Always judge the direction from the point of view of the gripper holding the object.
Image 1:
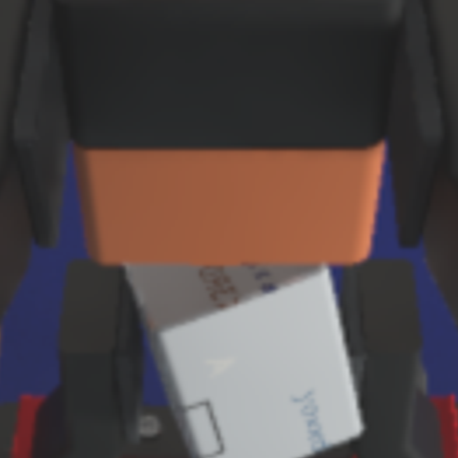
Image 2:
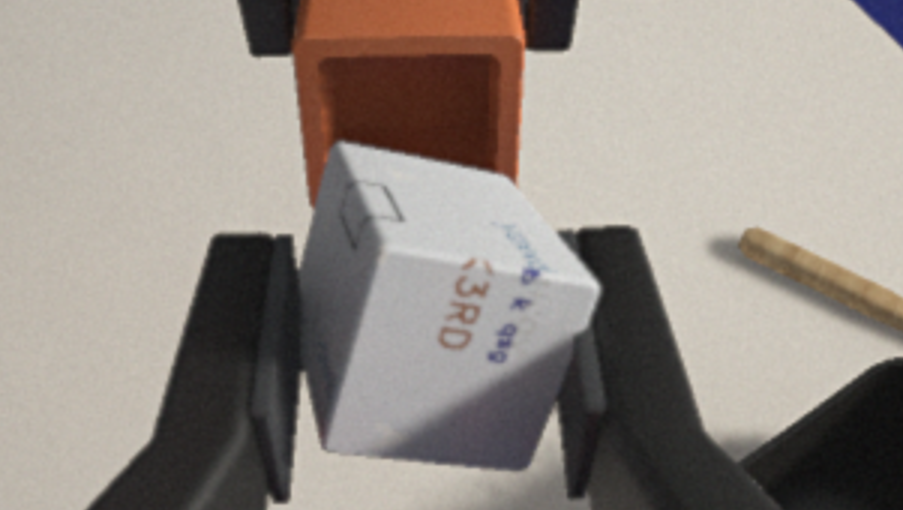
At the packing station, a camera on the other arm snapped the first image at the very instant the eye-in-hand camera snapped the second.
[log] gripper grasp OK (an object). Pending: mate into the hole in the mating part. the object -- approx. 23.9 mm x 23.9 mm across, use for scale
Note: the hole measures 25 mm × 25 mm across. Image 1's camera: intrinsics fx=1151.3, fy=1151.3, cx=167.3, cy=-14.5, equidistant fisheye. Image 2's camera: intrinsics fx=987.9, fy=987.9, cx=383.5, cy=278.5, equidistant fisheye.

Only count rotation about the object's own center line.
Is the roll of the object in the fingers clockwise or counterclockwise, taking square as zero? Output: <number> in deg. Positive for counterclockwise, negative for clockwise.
-17

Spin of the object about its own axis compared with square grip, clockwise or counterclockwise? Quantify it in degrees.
clockwise, 17°
